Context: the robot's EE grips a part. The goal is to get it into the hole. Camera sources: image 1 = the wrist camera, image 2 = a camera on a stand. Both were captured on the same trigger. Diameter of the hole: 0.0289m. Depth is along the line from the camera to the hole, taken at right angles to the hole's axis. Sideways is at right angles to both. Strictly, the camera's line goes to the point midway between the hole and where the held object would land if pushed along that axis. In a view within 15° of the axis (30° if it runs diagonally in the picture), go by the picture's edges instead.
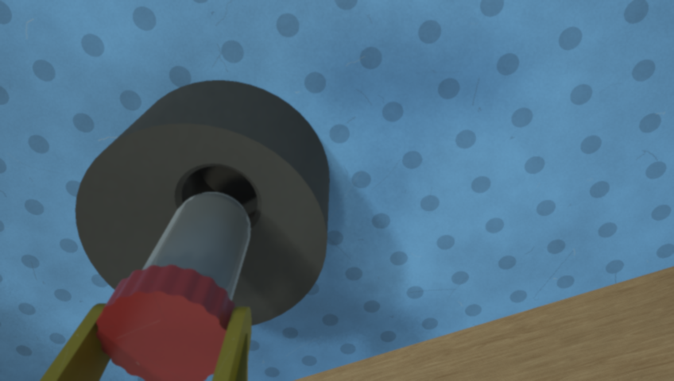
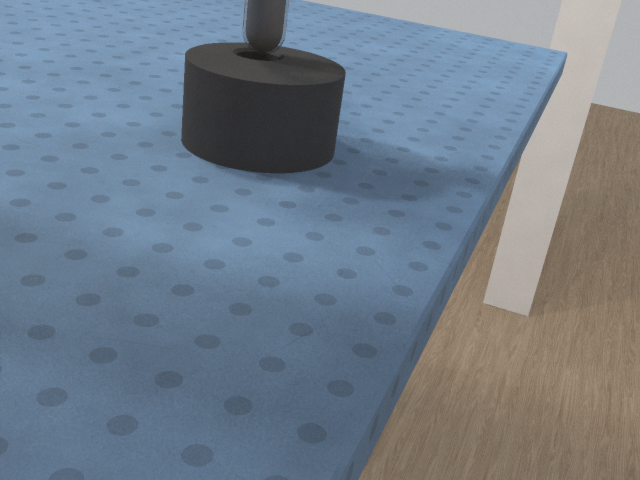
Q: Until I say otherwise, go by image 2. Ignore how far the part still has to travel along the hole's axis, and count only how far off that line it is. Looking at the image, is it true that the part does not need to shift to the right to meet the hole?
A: Yes
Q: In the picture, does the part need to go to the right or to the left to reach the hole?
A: It needs to go to the left.
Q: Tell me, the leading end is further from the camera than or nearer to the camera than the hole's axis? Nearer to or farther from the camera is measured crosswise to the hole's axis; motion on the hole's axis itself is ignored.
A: nearer
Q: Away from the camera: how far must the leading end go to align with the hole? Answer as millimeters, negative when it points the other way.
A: 1.7
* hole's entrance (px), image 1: [218, 202]
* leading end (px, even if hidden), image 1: [220, 210]
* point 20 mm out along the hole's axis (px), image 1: [205, 232]
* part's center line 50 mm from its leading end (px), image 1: [180, 302]
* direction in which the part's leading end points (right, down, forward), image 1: [0.01, -0.49, 0.87]
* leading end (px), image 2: [262, 53]
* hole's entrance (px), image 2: [258, 54]
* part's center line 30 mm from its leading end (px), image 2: [266, 4]
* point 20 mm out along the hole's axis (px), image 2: [261, 22]
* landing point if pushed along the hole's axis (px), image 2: [262, 55]
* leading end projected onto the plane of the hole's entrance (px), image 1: [220, 208]
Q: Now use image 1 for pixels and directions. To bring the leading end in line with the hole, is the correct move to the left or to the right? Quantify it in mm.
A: left, 1.7 mm
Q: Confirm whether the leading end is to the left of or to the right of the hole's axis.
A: right
